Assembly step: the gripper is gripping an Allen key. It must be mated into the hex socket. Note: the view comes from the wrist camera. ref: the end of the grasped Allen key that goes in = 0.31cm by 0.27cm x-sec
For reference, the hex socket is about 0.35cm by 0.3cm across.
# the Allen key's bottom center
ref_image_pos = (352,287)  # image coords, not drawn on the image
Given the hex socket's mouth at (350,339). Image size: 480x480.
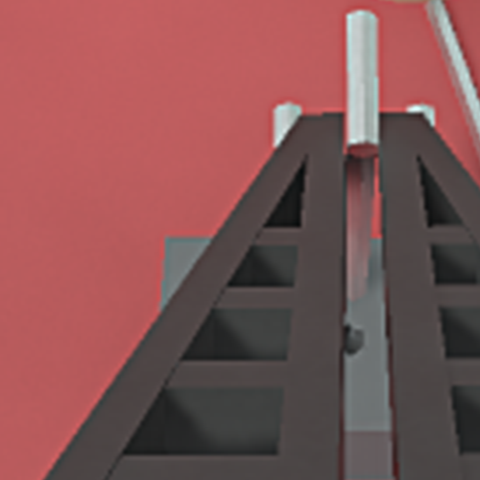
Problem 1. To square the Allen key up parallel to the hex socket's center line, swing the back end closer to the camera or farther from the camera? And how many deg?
0°
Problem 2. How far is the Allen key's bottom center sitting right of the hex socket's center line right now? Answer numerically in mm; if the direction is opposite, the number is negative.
0.0
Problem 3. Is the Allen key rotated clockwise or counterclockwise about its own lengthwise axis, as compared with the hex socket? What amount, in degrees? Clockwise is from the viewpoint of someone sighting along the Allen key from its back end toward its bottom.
Hard to tell from this view: probably between 21° clockwise and 10° counterclockwise. I'd look again from closer, or from another side.
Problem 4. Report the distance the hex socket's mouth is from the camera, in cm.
17.5 cm
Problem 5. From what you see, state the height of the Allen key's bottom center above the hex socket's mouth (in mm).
14.0 mm
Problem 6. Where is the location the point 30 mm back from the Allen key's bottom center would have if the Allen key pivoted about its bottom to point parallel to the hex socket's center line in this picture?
(359,150)
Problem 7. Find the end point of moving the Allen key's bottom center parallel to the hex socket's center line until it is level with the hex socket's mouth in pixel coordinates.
(350,339)
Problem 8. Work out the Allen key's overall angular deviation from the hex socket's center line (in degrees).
1°
